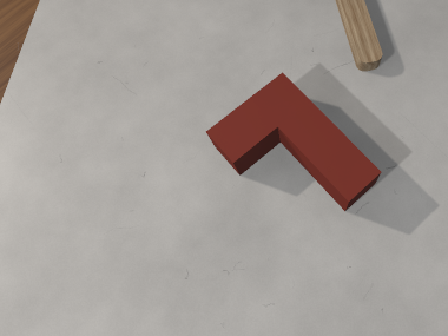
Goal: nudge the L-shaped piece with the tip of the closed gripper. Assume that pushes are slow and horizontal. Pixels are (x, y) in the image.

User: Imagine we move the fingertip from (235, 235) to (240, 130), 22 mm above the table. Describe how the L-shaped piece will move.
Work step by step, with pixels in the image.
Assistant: In the image, it goes mostly up.
The center of mass is at (294, 140). Projected to the push's height, it's at (293, 135).
The push's line passes left of the center of mass.
Pushing up, left of the center of mass, turns it clockwise.
Answer: It slides, and turns clockwise by about 30° (seen from above).
